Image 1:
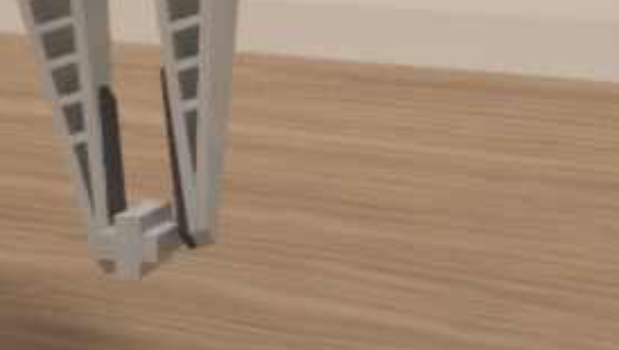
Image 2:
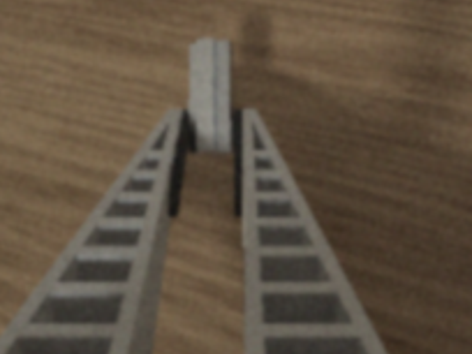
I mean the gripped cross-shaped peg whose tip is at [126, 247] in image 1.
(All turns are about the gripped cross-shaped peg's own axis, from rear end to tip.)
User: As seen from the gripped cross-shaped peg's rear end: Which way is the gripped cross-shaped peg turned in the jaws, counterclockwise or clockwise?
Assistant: Counterclockwise
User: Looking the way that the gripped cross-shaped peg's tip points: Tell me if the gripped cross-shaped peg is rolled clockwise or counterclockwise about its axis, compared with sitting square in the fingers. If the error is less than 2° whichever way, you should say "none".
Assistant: Counterclockwise
